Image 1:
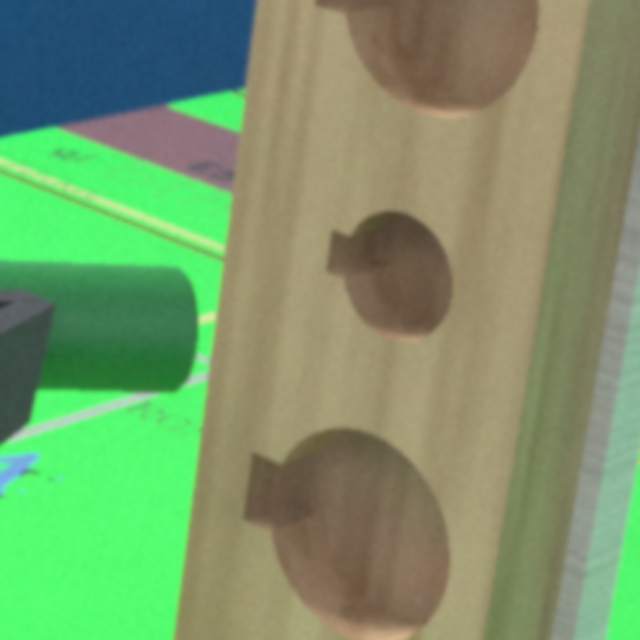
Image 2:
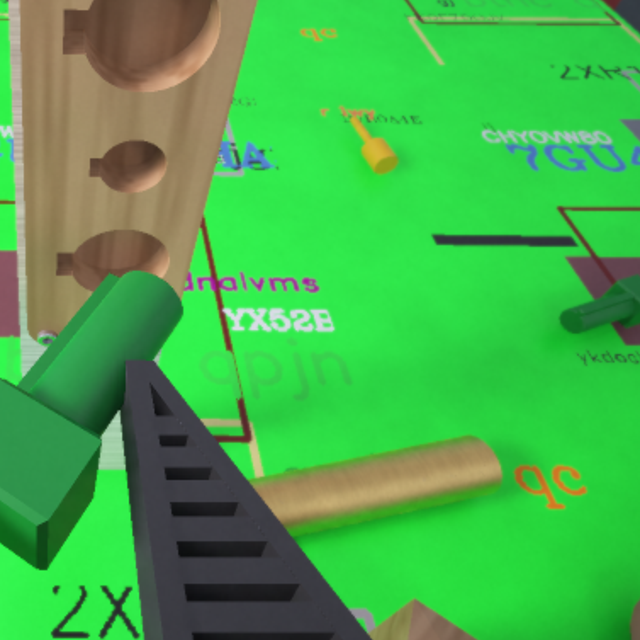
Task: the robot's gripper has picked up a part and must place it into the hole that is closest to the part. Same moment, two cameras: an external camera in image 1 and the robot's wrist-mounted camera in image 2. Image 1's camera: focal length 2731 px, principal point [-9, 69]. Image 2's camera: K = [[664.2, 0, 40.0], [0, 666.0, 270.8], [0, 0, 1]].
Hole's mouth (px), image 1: [396, 276]
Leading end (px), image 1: [181, 329]
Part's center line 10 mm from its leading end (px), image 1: [81, 326]
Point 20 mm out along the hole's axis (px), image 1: [281, 312]
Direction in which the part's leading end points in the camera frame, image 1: [0.97, 0.05, 0.23]
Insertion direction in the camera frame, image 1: [0.69, -0.13, 0.72]
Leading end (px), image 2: [152, 296]
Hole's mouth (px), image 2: [132, 167]
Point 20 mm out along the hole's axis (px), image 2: [142, 236]
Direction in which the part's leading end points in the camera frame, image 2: [0.56, -0.61, 0.56]
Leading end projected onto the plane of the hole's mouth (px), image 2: [132, 162]
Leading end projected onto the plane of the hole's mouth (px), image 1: [397, 263]

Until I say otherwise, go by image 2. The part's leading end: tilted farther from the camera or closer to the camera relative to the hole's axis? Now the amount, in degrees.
Farther, 9°

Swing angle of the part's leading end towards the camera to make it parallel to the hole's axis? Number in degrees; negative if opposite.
9

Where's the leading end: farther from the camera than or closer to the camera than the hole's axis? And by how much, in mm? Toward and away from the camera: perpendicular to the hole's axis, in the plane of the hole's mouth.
Closer, 1.4 mm

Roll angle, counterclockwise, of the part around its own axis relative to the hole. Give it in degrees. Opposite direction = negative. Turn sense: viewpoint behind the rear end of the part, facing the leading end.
0

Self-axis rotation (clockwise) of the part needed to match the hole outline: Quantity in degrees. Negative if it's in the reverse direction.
0

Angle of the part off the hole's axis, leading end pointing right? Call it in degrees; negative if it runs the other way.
33

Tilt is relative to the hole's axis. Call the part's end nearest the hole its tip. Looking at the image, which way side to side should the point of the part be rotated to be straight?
Left
